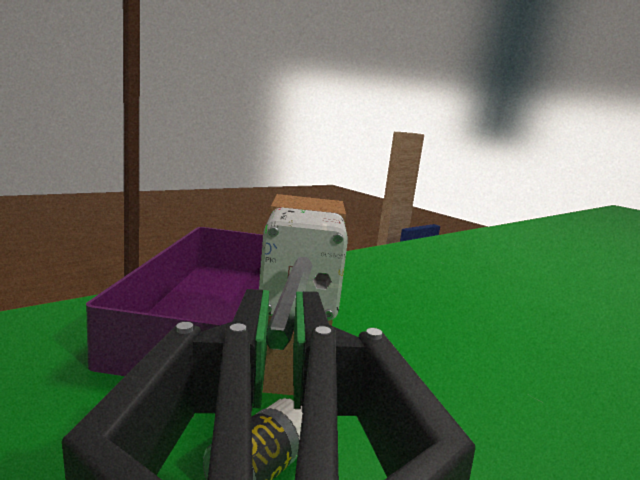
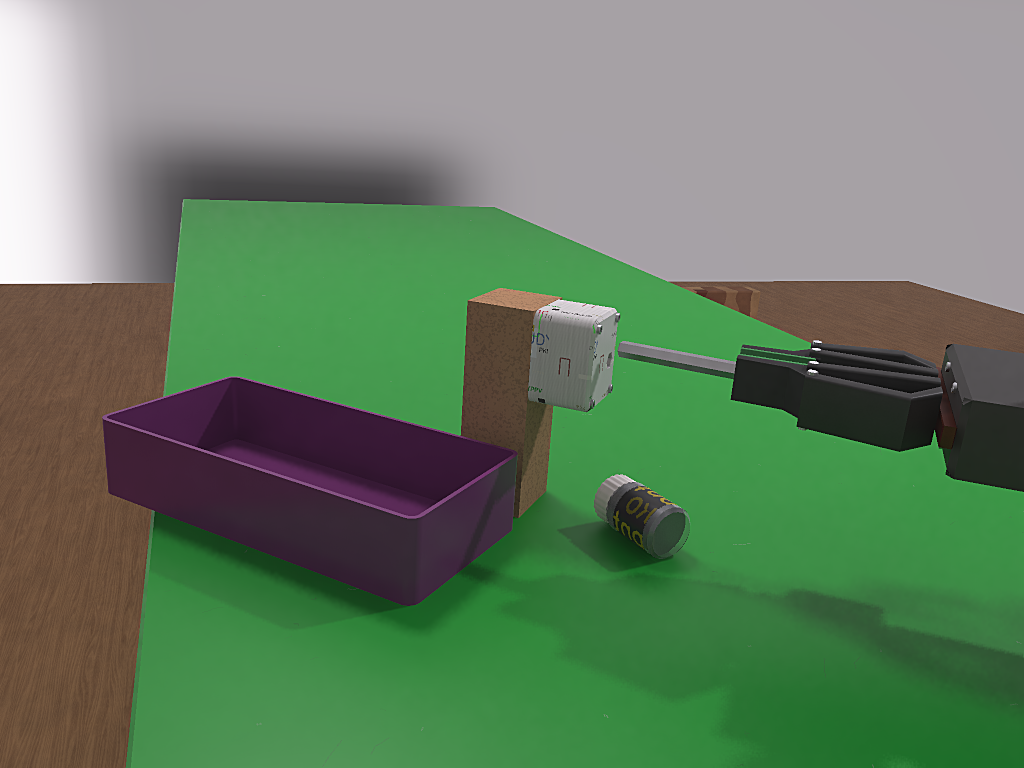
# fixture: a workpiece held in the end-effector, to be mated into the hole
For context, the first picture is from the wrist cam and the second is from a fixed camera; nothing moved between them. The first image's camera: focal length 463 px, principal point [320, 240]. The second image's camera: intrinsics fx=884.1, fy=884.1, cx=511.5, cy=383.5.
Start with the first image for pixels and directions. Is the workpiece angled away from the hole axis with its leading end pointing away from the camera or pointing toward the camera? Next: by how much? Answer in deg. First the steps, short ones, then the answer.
If it were straight, the workpiece would be seen about 19° from end-on
It's seen about 19° from end-on
Its rear end leans 19 - 19 = 0°
Answer: 0°
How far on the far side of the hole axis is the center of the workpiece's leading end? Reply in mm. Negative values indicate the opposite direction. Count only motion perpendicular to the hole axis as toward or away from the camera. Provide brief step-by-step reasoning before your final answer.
The first image: leading end at [303, 264], hole at [322, 281]
The second image: leading end at [620, 348], hole at [609, 360]
Let g be the gap along the axis, d the offset away from the first image's camera, and s the offset to the right in the first image
s ≈ -10.4 mm
In the first image it looks -8.7 mm out along the axis: 0.35 g + 0.93 d + 0.05 s = -8.7
In the second image it looks 4.7 mm out along the axis: 0.96 g + 0.09 d + 0.25 s = 4.7
Solving: g = 8.7 mm, d = -12.1 mm
Answer: -12.1
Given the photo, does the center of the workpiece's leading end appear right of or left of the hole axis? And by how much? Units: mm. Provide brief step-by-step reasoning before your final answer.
Leading end at [303, 264], hole at [322, 281]
Gap along the axis ≈ 8.7 mm
Pushed straight in, it lands at [303, 259]
Its miss has a component of 19.4 px left
Scale that way ≈ 1.87 px/mm
Offset = 19.4 / 1.87 = 10.4 mm
Answer: 10.4 mm left
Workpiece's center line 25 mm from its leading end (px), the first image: [297, 281]
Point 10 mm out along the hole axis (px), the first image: [322, 288]
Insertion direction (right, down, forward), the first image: [0.00, -0.27, 0.96]
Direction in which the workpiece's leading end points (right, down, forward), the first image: [0.07, -0.26, 0.96]
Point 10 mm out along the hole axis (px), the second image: [626, 363]
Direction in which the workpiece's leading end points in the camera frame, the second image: [-0.88, -0.20, 0.43]
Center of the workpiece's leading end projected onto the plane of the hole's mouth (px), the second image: [605, 346]
